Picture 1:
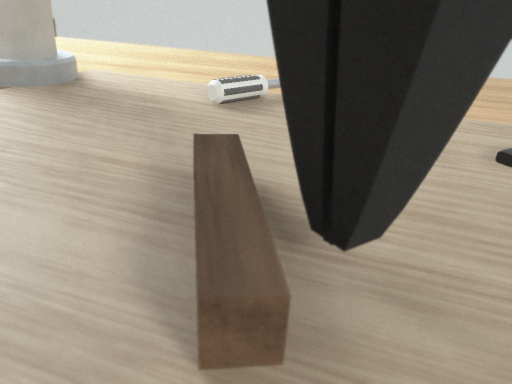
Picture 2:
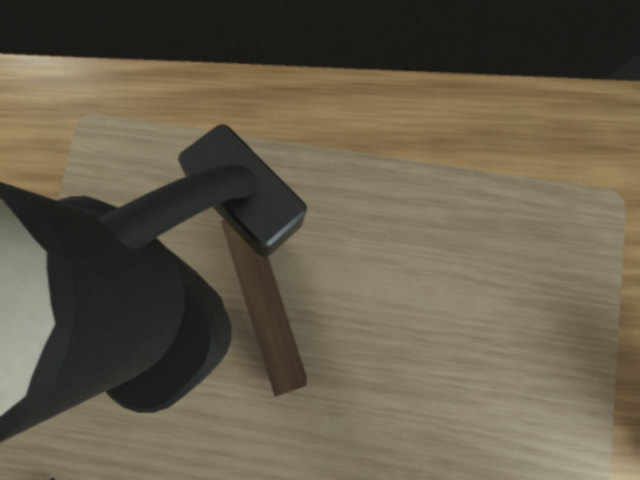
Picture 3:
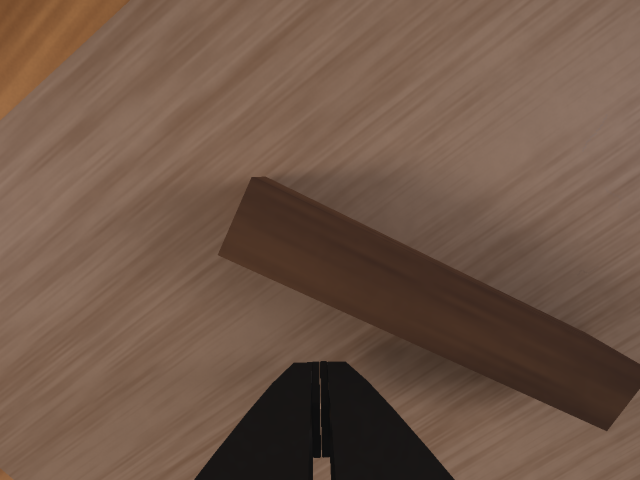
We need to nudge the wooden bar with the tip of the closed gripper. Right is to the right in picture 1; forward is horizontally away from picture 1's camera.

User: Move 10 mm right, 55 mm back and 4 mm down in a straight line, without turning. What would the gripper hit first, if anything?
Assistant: Nothing
